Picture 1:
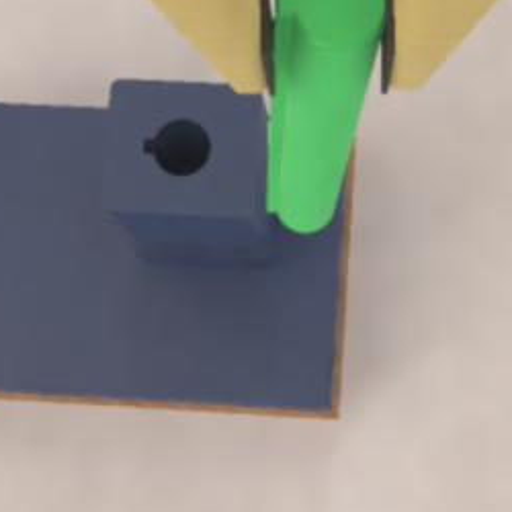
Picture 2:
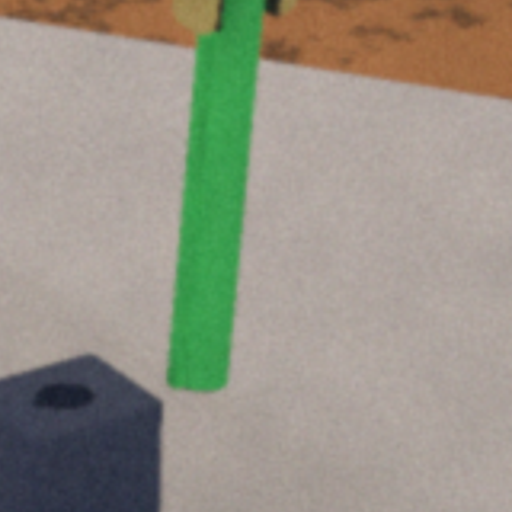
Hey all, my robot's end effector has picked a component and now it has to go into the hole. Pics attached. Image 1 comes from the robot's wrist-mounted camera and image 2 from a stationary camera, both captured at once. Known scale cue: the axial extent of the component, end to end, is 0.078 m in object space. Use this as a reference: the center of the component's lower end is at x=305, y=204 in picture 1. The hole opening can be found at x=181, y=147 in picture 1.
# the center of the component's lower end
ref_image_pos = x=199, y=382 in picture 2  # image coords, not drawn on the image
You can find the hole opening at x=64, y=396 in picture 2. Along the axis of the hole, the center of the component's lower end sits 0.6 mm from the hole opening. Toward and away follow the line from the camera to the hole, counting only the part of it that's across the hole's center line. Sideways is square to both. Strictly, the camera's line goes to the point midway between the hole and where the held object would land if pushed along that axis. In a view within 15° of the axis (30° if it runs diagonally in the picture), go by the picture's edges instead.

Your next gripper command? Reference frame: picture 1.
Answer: Swing the component's top 5.7 deg left, pivoting on its tip. Twist it 4.6 deg clockwise, as seen from its top. Move the component 15 mm left and 17 mm to the far side. Then guide it straight in.
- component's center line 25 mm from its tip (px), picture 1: x=312, y=160
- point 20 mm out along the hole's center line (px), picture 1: x=159, y=109
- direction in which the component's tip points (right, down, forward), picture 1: [-0.05, 0.09, 0.99]
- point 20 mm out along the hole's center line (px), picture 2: x=65, y=287
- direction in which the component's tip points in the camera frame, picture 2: [-0.06, 0.94, 0.33]
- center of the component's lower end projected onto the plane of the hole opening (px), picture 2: x=199, y=385
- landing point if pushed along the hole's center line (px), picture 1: x=305, y=205
